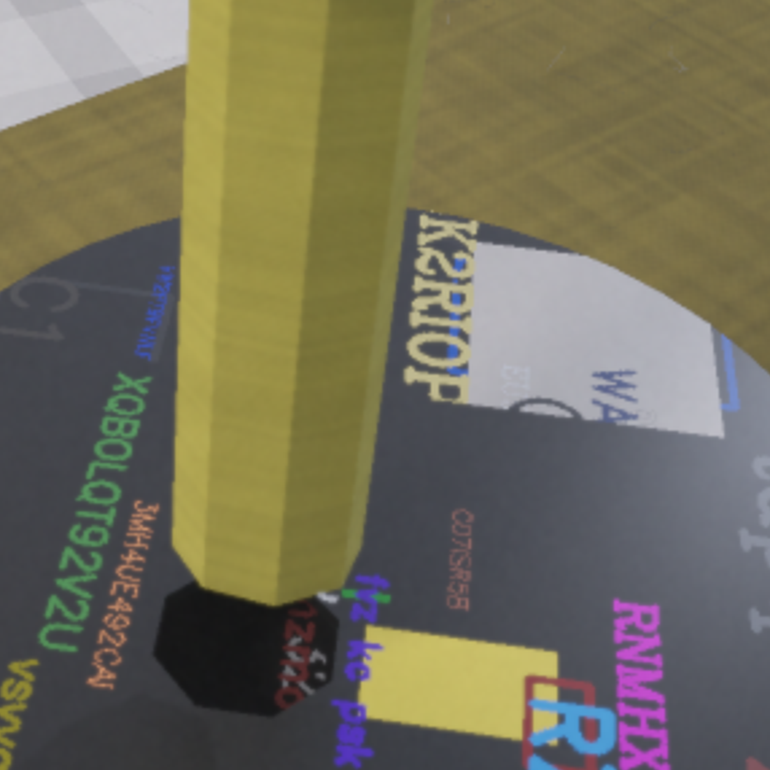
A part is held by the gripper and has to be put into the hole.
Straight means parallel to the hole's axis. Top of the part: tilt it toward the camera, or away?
Toward
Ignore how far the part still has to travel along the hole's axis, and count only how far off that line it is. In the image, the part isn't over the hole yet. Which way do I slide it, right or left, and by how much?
Left, 1.2 mm
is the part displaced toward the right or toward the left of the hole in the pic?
toward the right
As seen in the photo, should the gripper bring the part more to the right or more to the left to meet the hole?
It should bring it more to the left.
